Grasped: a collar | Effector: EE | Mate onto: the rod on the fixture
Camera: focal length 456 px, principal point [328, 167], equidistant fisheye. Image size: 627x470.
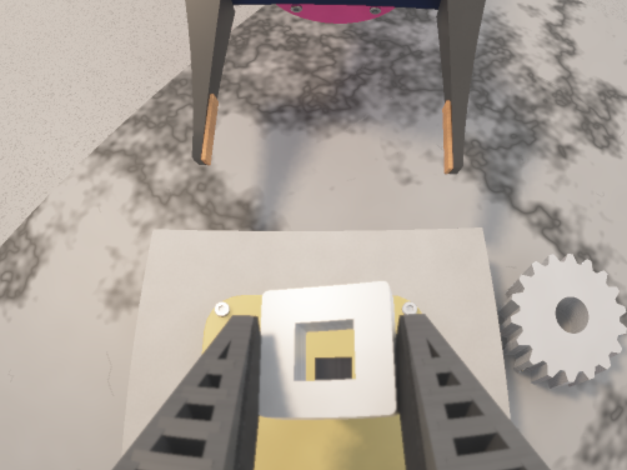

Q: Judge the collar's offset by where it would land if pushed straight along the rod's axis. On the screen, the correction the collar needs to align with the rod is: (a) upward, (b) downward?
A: (b) downward

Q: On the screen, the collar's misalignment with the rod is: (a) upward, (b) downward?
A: (a) upward

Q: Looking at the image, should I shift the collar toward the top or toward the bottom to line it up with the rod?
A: Shift it toward the bottom of the image.

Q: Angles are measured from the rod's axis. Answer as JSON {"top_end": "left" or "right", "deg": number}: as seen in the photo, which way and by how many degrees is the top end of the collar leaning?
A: {"top_end": "left", "deg": 13.4}
